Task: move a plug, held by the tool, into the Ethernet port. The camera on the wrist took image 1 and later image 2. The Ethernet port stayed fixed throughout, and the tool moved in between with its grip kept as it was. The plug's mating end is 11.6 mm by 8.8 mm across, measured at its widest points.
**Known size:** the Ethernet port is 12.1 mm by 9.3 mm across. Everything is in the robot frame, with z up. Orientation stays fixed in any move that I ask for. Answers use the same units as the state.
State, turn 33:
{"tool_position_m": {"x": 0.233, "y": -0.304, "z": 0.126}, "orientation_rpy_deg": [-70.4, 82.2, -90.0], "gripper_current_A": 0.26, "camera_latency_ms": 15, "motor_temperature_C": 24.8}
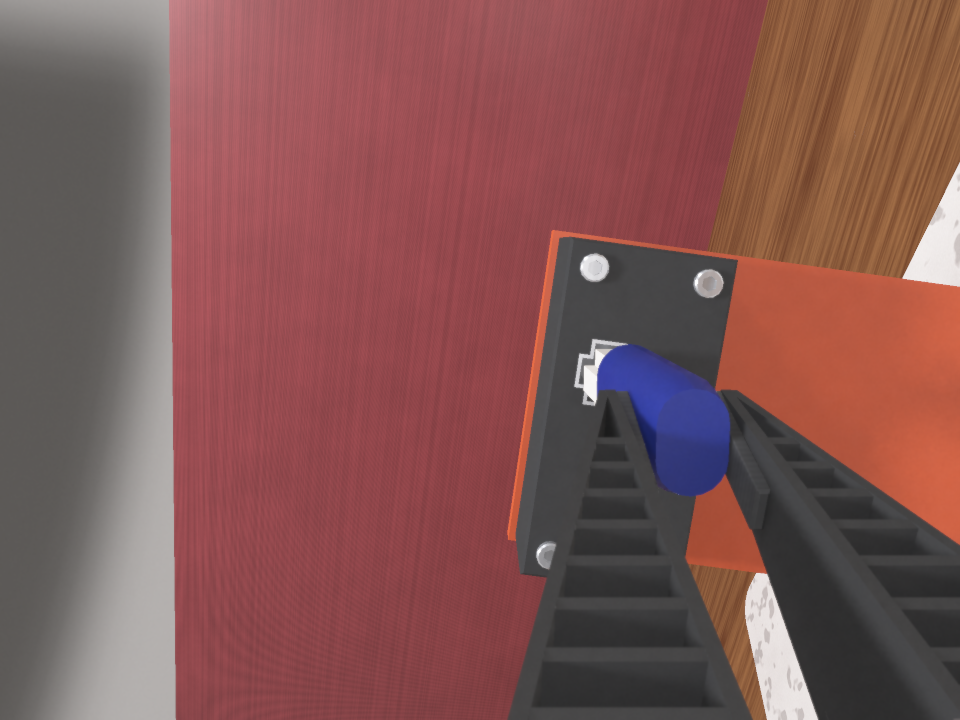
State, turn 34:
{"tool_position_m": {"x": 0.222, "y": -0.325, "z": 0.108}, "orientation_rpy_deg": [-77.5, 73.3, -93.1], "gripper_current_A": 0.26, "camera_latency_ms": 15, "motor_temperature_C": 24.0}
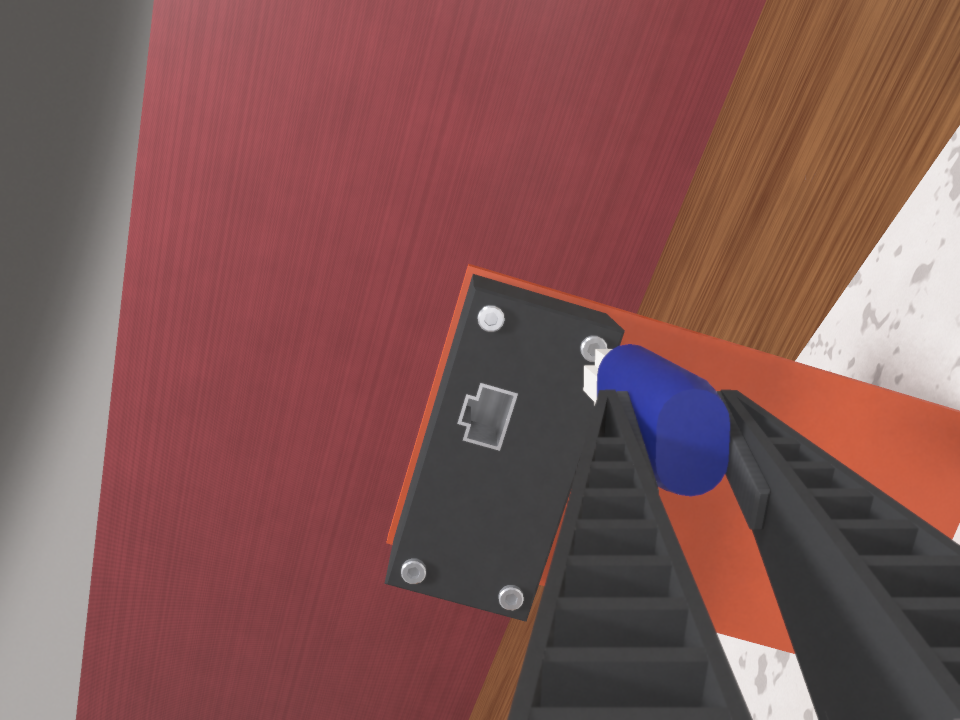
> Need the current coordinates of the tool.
{"x": 0.222, "y": -0.325, "z": 0.108}
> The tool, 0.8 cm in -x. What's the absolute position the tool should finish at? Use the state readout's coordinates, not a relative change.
{"x": 0.214, "y": -0.325, "z": 0.108}
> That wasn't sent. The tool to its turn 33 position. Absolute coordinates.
{"x": 0.233, "y": -0.304, "z": 0.126}
